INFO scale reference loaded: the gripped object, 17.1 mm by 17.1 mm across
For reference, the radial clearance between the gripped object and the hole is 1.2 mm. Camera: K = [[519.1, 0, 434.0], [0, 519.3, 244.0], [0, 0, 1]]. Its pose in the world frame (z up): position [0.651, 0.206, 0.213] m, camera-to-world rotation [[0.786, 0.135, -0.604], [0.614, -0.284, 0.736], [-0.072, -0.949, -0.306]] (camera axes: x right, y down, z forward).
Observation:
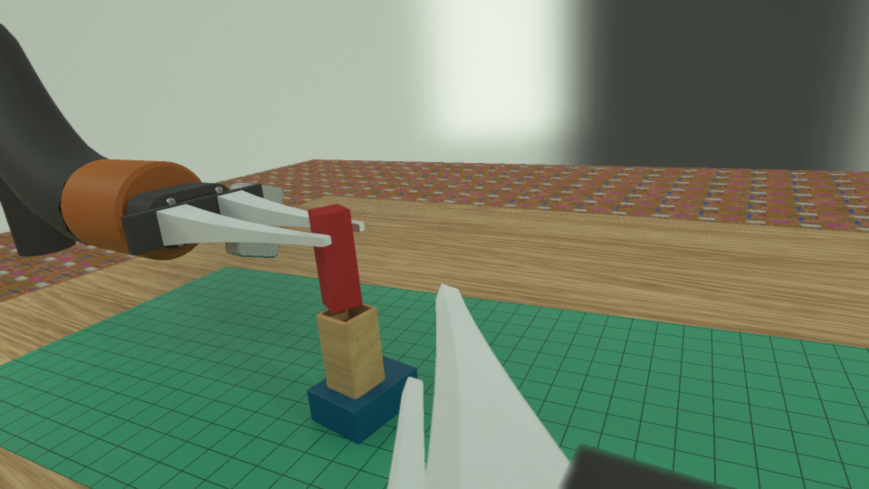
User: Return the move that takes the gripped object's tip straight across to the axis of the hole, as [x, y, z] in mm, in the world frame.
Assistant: [6.7, -3.3, 0.0]

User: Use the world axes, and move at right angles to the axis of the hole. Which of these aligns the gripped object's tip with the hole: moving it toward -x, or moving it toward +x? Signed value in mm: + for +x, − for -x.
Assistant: 6.7

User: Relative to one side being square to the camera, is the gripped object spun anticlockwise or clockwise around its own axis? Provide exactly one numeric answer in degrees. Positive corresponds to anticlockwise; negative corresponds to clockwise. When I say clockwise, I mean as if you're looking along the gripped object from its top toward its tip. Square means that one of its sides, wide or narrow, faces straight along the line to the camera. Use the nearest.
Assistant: 18.3

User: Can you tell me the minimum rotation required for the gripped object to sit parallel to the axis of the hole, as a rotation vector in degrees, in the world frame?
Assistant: [-1, 0, 0]

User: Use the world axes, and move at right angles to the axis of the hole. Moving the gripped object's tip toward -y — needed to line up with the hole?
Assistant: Yes

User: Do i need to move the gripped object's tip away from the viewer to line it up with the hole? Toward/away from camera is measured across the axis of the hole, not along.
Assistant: No

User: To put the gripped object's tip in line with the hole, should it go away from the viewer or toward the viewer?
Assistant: Toward

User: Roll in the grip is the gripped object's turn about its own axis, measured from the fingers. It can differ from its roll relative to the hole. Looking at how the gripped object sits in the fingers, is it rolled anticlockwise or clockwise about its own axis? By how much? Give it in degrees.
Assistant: Clockwise, 26.6 degrees

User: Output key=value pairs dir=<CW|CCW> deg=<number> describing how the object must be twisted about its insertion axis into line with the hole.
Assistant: dir=CCW deg=20.7

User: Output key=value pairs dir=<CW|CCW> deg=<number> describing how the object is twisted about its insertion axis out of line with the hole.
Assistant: dir=CW deg=20.7

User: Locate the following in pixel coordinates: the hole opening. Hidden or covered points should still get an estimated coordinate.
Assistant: (346, 310)

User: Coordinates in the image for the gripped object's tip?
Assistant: (342, 304)

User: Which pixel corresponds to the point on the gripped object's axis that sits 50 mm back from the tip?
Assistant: (329, 218)

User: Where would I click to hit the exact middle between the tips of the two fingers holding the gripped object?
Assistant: (345, 234)

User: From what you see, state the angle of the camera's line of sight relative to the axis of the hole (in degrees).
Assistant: 66.1 degrees

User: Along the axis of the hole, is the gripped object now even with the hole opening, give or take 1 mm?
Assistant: Yes

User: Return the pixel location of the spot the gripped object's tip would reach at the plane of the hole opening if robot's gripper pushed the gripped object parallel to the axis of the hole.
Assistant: (342, 306)
